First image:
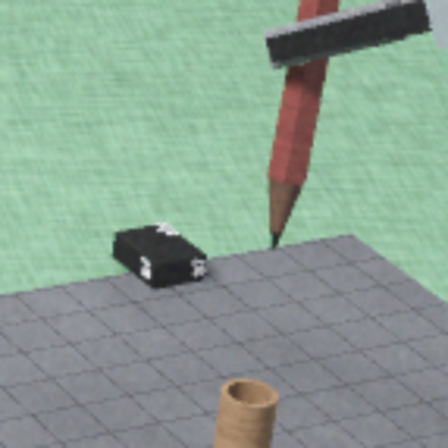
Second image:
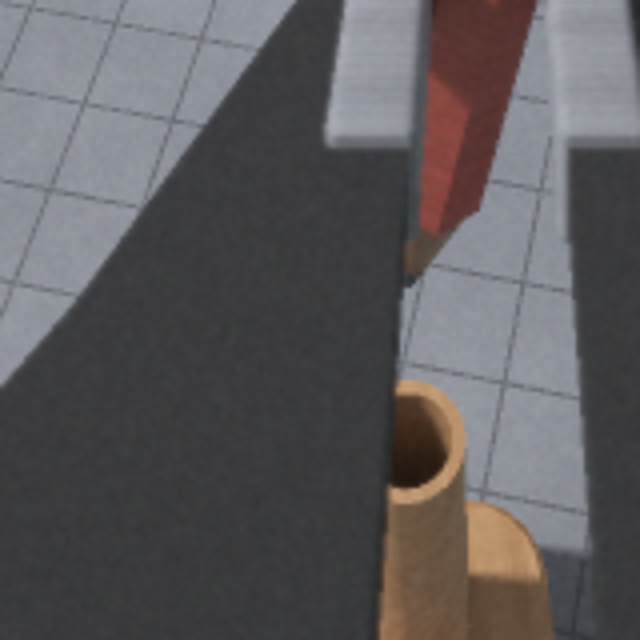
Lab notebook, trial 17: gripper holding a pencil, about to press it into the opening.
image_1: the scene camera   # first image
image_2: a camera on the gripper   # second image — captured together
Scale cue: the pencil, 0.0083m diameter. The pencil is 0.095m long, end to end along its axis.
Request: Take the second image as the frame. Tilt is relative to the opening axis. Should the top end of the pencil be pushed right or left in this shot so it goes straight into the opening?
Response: Left.
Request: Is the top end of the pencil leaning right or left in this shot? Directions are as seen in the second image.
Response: Right.
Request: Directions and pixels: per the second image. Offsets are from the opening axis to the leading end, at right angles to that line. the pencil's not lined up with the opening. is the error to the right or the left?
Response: to the right
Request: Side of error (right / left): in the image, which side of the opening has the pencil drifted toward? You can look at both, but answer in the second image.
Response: Right
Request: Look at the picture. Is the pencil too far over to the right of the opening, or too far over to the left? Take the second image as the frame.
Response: right
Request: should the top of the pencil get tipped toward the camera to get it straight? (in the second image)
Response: yes
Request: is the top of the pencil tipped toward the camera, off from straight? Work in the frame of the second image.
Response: no
